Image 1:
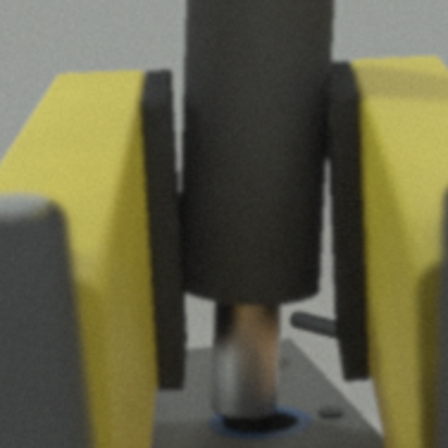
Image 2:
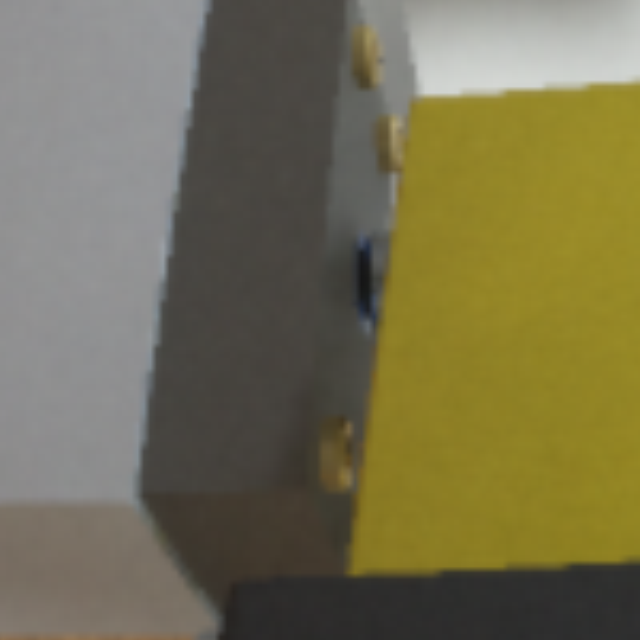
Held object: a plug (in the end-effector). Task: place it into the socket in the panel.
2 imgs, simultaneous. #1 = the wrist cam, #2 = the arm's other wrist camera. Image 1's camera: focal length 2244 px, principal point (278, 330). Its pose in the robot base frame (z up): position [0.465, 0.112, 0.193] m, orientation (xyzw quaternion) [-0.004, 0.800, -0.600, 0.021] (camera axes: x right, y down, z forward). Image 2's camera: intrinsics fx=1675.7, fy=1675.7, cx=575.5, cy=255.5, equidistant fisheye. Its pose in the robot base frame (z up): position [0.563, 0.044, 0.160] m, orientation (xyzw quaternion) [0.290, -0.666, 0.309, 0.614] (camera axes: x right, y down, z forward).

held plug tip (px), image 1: (243, 415)
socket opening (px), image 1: (260, 422)
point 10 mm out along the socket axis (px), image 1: (256, 304)
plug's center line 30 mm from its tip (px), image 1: (258, 51)
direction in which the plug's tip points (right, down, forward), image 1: [-0.04, 0.96, 0.28]
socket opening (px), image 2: (364, 284)
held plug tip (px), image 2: (366, 264)
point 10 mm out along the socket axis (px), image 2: (483, 277)
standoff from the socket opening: 0.3 mm
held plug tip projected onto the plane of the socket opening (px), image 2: (362, 264)
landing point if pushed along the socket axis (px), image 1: (243, 419)
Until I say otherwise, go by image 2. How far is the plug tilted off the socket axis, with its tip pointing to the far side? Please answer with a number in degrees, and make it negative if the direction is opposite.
-2.6
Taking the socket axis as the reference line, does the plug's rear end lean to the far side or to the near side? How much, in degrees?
far side, 2.6 degrees
